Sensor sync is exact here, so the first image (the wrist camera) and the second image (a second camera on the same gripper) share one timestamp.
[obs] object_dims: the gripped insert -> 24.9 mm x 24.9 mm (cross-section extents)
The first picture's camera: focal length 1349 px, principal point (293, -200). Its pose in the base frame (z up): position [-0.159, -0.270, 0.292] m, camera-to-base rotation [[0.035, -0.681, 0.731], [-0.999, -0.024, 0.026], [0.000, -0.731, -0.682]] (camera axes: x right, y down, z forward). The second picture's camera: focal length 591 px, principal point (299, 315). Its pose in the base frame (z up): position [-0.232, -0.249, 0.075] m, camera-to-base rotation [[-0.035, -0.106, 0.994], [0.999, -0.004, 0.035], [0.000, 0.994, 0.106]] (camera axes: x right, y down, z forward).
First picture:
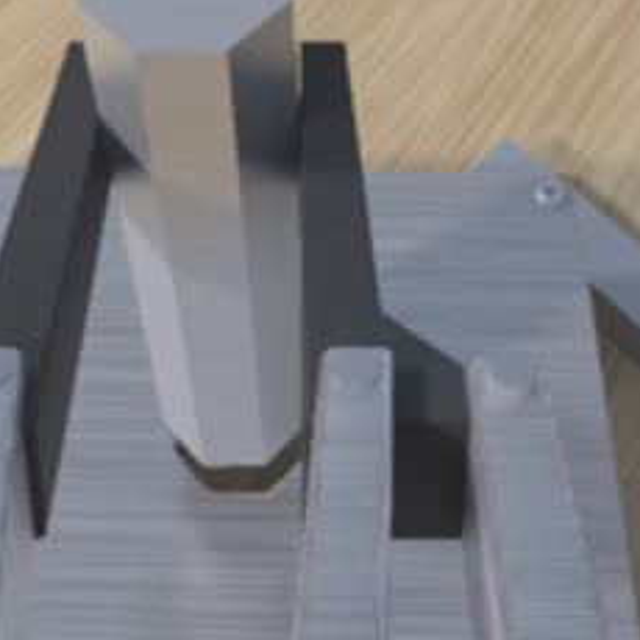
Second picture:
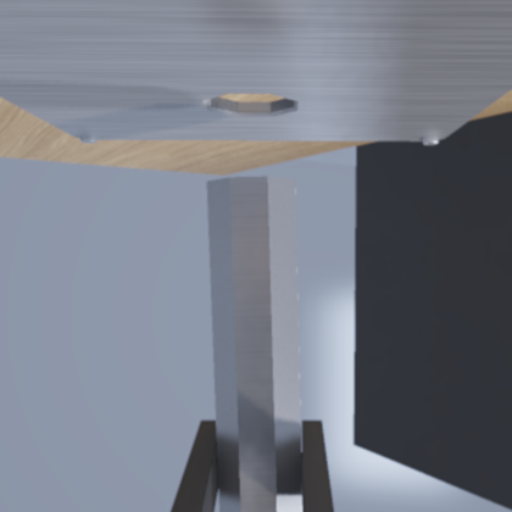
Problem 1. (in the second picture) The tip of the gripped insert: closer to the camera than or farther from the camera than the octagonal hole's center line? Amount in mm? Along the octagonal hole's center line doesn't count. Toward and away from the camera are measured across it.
Closer, 4.0 mm
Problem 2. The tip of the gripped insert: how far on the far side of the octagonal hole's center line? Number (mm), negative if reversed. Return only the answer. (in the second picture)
-4.0
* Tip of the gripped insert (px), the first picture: (236, 391)
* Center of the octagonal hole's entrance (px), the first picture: (242, 421)
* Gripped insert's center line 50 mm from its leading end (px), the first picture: (219, 247)
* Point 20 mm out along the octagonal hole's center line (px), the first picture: (239, 374)
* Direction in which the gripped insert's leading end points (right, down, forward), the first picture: [0.02, 0.73, 0.68]
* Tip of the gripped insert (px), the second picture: (252, 182)
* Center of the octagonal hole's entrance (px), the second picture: (251, 106)
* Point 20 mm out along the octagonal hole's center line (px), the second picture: (252, 175)
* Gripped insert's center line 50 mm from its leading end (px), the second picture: (257, 352)
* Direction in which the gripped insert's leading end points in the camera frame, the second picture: [-0.02, -0.99, -0.11]
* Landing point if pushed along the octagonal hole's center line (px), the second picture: (251, 102)
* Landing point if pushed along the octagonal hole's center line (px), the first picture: (240, 443)
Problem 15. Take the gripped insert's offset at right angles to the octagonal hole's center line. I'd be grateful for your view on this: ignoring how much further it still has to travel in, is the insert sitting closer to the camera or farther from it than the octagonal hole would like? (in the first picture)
closer
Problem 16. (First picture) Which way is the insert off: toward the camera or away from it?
Toward the camera, 4.0 mm.
